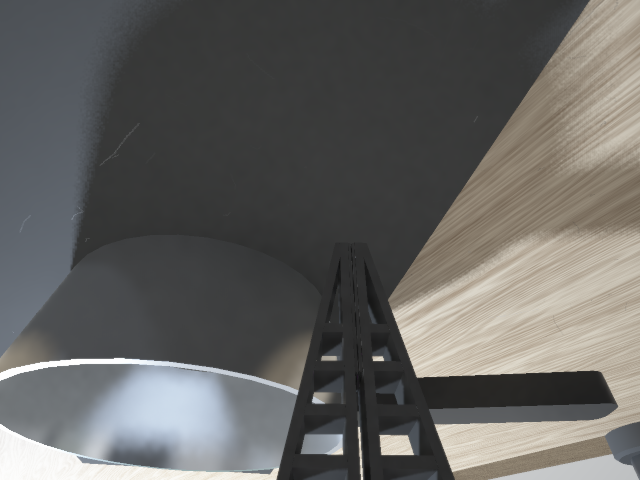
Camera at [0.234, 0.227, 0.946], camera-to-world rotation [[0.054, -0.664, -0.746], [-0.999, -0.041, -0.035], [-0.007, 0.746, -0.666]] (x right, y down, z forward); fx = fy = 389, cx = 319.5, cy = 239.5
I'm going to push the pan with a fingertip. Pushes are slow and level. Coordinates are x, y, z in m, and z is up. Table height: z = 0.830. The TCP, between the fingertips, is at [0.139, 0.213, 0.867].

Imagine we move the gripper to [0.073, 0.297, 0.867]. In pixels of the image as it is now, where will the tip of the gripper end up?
[139, 343]

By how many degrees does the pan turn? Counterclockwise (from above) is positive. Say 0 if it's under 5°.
30
